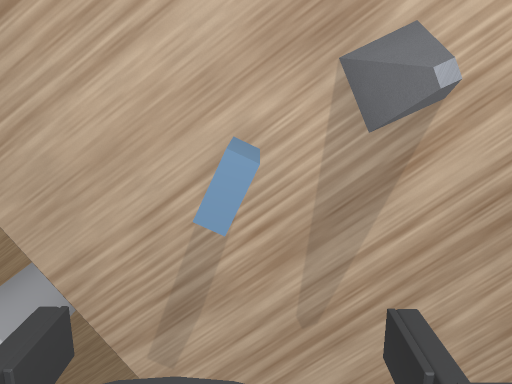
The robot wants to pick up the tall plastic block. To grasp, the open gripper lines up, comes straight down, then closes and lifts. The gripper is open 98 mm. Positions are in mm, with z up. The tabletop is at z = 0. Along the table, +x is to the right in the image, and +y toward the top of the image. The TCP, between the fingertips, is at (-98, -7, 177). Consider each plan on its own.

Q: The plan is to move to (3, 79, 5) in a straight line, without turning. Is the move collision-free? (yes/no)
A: no

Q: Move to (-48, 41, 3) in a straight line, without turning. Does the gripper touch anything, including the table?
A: Yes.

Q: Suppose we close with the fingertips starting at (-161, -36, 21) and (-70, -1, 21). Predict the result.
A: It slips out as the fingers close.

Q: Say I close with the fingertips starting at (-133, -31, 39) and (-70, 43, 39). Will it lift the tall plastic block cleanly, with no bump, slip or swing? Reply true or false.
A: true

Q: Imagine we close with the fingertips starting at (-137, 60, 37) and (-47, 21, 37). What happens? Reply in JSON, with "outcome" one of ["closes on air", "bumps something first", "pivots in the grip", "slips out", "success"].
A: {"outcome": "closes on air"}

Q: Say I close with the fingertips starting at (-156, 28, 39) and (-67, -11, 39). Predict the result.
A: It's held firmly, and lifts cleanly.

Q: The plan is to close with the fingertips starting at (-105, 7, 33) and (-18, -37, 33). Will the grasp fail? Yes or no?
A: Yes

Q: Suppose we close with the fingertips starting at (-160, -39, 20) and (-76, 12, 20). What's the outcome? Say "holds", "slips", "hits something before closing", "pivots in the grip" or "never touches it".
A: slips

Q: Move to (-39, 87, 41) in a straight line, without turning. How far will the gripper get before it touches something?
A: About 121 mm

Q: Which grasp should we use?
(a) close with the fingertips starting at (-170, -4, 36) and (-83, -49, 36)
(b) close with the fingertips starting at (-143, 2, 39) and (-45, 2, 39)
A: (b)

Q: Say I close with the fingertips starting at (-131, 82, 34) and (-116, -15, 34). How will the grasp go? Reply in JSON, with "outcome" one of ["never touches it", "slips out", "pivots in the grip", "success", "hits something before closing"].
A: {"outcome": "hits something before closing"}
